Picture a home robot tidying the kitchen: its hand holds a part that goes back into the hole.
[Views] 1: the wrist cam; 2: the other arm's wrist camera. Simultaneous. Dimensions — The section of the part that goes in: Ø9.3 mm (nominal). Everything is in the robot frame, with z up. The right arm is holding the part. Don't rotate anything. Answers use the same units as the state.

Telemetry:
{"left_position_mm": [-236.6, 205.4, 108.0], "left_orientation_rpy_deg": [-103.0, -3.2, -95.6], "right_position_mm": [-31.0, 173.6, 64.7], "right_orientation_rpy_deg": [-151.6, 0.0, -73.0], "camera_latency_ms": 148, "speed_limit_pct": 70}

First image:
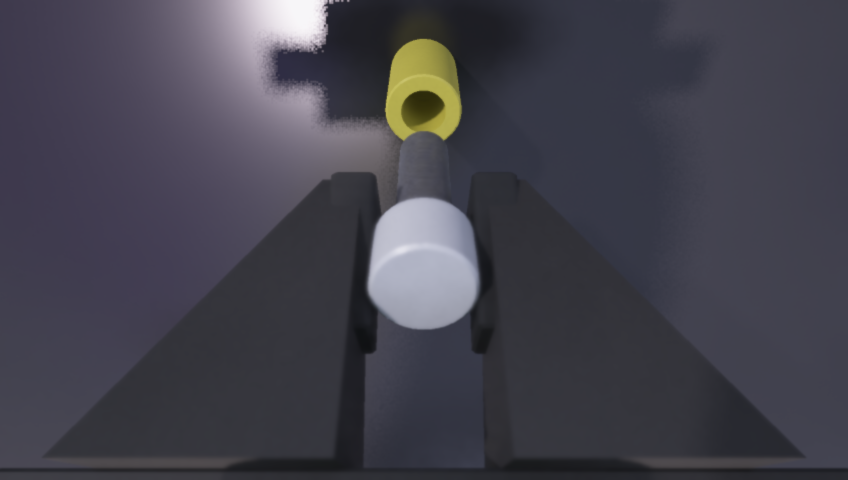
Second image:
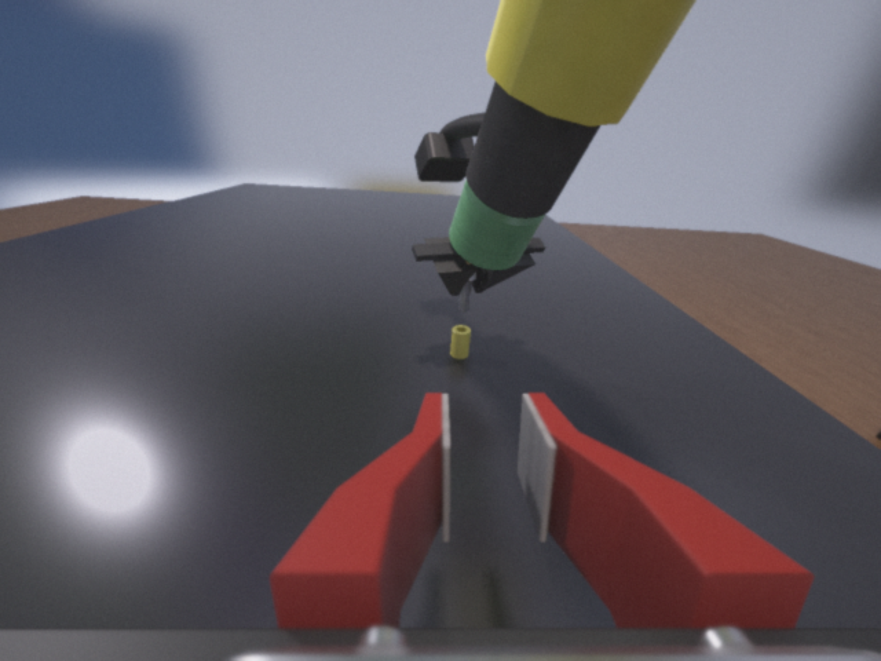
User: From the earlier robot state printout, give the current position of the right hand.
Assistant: [-31.0, 173.6, 64.7]
